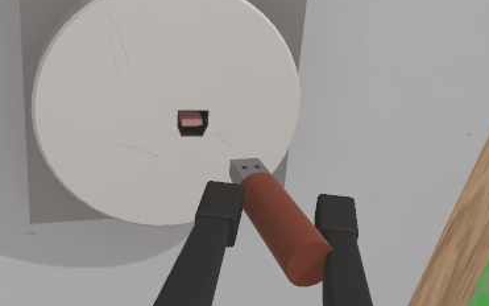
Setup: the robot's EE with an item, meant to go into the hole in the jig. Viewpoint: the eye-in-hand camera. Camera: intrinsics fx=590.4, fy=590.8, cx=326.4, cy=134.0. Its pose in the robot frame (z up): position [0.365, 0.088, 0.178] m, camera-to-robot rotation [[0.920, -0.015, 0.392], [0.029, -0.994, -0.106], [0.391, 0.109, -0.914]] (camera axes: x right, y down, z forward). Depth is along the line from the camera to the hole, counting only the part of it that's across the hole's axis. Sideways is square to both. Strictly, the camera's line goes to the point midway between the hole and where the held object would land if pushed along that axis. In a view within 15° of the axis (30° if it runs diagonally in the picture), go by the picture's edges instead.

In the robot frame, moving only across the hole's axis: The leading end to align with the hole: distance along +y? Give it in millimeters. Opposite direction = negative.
+1.8
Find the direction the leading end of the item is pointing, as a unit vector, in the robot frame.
[-0.06, 0.27, -0.96]
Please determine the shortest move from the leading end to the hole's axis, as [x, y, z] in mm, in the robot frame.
[-8.3, 1.8, 0.5]
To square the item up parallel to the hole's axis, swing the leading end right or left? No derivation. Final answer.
Right
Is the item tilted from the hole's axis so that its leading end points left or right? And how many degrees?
Left, 3°
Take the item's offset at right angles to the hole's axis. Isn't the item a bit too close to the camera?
No
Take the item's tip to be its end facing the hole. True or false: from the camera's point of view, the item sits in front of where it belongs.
False
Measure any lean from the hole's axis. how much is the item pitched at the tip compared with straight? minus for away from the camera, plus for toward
+2°
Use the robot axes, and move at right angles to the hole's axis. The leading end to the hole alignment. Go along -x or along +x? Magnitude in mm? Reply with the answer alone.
-x, 8.3 mm
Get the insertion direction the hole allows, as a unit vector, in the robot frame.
[0.00, 0.27, -0.96]
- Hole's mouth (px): (192, 123)
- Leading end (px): (243, 170)
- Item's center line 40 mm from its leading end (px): (298, 247)
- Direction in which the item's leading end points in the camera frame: [-0.42, -0.37, 0.83]
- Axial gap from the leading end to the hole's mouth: 31.9 mm
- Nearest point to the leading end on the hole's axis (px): (213, 165)
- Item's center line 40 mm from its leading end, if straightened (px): (288, 248)
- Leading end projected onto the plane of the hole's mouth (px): (218, 128)
